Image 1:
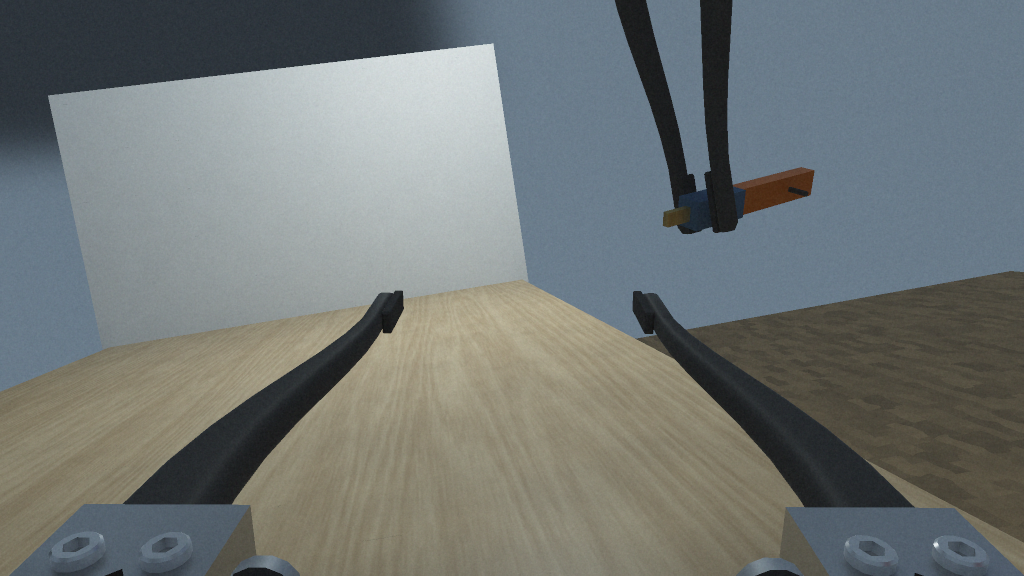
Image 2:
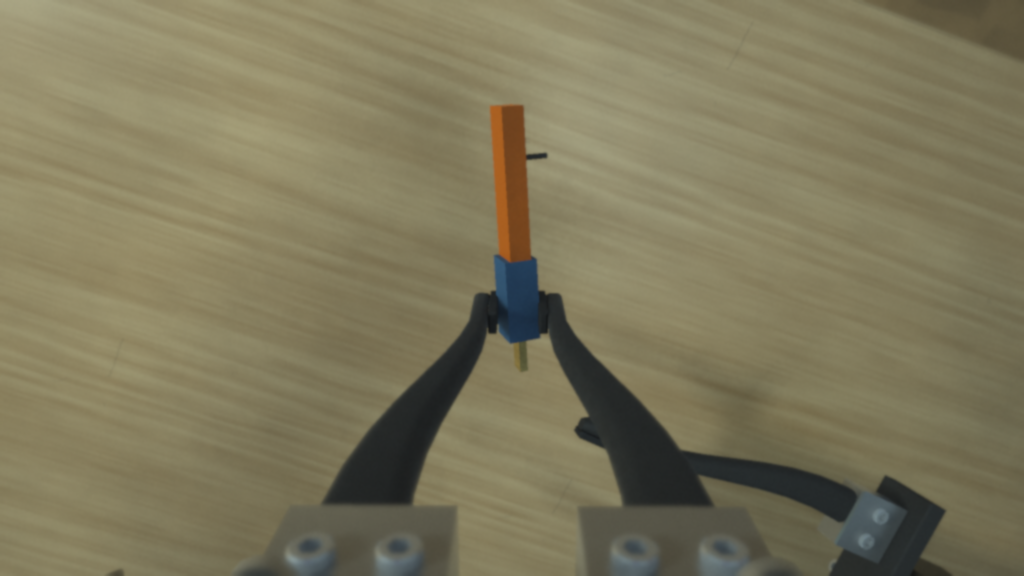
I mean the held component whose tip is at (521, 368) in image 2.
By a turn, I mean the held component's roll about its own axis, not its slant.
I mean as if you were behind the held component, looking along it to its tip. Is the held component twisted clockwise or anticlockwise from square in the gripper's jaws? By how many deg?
anticlockwise, 19°

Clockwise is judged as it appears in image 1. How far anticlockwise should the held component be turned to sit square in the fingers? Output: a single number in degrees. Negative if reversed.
+19

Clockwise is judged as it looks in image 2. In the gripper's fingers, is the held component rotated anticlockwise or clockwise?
anticlockwise
